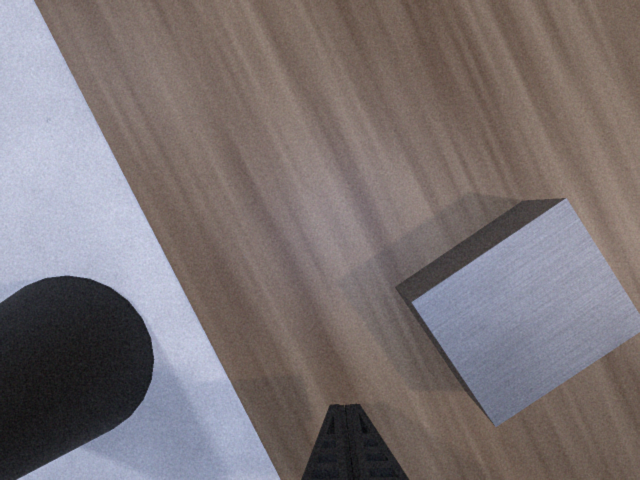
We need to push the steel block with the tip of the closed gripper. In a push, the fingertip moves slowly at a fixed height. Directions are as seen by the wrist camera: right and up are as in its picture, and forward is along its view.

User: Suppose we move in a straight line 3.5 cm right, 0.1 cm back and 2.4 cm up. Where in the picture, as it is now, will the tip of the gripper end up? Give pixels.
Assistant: (464, 344)

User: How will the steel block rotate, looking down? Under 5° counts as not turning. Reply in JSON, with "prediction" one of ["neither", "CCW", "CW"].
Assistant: {"prediction": "neither"}

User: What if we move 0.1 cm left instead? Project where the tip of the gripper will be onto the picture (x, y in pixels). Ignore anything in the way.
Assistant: (341, 425)

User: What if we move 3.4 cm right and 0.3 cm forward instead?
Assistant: (457, 421)

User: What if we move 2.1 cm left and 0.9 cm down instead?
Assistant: (273, 455)

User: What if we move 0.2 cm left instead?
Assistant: (336, 425)
